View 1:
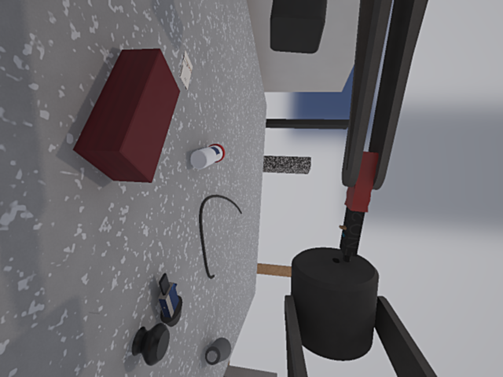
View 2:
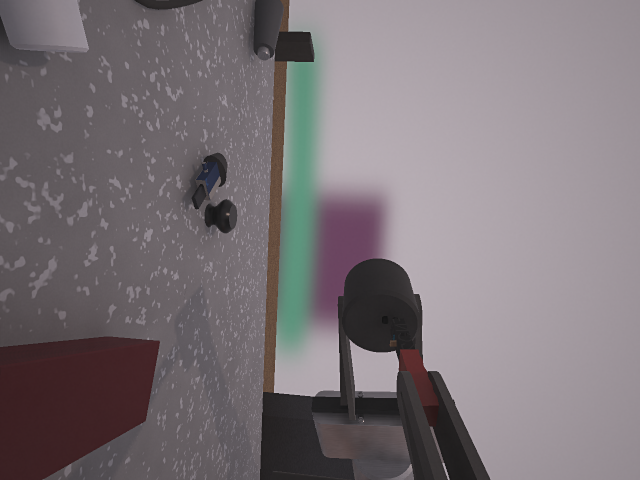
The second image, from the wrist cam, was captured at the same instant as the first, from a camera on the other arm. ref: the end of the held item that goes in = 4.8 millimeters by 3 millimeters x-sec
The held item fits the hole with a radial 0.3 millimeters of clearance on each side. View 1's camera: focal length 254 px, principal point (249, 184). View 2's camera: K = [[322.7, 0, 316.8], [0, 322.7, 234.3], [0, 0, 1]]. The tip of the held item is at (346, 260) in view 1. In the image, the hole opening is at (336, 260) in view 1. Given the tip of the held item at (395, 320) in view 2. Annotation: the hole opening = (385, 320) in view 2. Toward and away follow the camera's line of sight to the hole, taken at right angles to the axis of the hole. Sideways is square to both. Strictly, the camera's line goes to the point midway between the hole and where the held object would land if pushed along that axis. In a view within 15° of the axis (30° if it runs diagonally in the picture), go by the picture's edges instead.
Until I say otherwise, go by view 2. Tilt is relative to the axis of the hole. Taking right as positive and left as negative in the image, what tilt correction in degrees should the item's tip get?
6°

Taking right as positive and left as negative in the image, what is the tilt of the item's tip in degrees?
-6°

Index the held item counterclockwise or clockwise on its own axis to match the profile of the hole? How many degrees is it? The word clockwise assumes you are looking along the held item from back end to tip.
Hard to tell from this view: probably between 22 degrees clockwise and 11 degrees counterclockwise. A closer look or another angle would help.

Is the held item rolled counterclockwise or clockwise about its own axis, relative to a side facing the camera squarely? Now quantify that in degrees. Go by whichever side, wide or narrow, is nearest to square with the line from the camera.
Unclear from this view: probably between 33 degrees clockwise and 0 degrees. I'd look again from closer, or from another side.

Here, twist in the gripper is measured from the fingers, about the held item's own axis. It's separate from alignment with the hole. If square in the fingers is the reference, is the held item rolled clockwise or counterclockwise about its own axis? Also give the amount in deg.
Unclear from this view: probably between 15 degrees clockwise and 18 degrees counterclockwise. I'd look again from closer, or from another side.
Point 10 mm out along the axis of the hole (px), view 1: (337, 242)
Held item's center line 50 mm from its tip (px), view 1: (363, 165)
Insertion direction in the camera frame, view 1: [0.01, 0.98, 0.19]
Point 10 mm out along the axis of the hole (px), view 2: (386, 332)
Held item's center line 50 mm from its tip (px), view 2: (422, 400)
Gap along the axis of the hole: 0.3 mm
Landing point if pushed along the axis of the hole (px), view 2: (395, 320)
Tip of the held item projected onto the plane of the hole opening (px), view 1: (346, 260)

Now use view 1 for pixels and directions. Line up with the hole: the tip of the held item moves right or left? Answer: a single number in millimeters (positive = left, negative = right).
4.9

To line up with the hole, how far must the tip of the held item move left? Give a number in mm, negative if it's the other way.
4.9
